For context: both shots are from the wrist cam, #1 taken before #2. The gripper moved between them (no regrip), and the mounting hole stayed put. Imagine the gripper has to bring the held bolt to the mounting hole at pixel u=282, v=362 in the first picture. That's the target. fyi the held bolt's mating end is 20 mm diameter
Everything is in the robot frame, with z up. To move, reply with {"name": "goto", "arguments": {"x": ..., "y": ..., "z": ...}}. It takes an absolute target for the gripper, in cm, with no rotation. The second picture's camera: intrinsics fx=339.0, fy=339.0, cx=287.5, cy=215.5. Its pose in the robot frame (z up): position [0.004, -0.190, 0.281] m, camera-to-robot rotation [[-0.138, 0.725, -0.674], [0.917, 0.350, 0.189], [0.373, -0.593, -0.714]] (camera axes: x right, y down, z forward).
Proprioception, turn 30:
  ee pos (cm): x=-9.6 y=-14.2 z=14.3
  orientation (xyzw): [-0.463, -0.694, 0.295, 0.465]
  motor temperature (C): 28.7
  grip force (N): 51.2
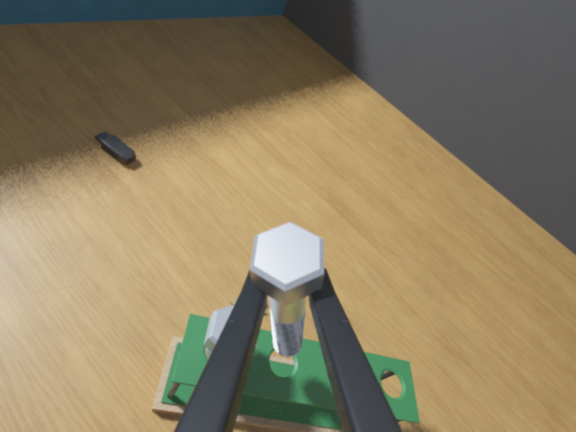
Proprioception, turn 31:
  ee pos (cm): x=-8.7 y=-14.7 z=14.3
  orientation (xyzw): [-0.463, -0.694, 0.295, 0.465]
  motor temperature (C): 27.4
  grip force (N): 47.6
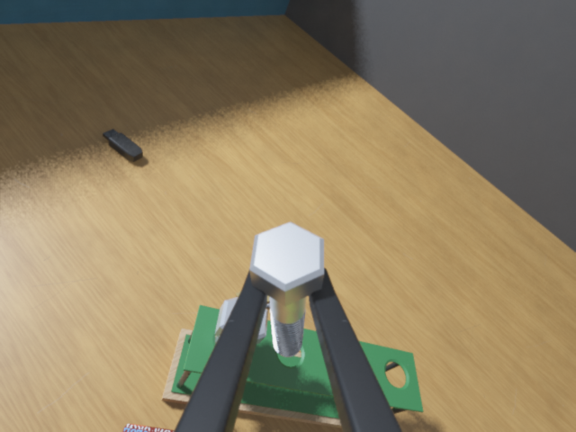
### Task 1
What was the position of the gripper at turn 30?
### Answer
x=-9.6 y=-14.2 z=14.3
